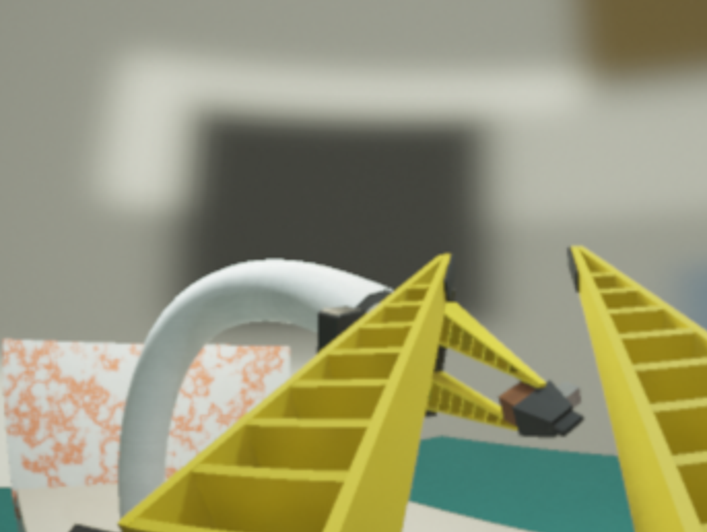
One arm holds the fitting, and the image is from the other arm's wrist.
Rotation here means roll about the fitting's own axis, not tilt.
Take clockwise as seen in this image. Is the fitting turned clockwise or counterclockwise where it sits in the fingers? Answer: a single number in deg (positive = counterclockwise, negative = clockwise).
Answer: 27
